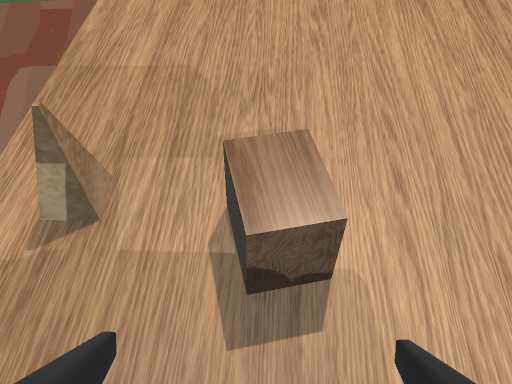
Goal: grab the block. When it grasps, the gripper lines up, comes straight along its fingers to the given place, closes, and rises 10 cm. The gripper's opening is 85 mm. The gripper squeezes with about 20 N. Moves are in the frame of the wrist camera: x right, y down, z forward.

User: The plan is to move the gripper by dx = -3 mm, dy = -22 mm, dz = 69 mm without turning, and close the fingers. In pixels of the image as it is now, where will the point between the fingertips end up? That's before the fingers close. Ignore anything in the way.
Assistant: (249, 247)

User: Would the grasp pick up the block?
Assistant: Yes

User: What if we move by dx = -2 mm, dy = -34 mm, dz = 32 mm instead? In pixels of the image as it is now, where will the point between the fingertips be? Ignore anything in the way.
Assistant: (251, 227)

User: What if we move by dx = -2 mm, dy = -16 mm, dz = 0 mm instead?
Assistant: (248, 295)
